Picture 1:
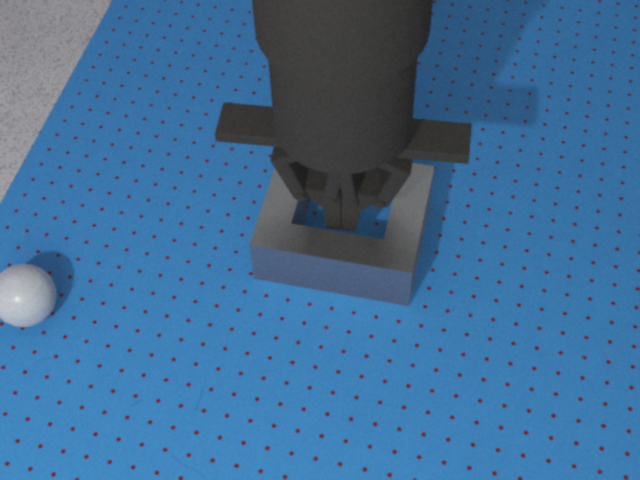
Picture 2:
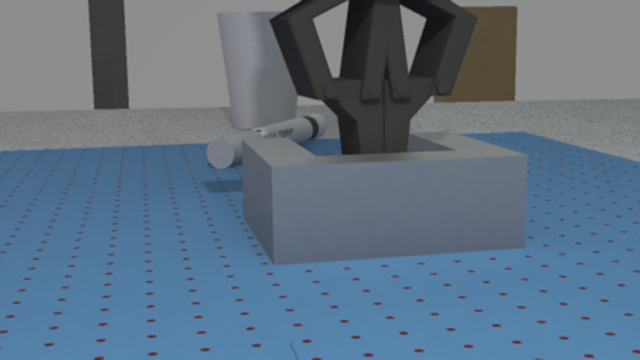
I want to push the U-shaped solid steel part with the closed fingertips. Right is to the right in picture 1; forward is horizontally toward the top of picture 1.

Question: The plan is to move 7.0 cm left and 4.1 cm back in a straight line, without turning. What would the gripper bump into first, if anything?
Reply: The U-shaped solid steel part
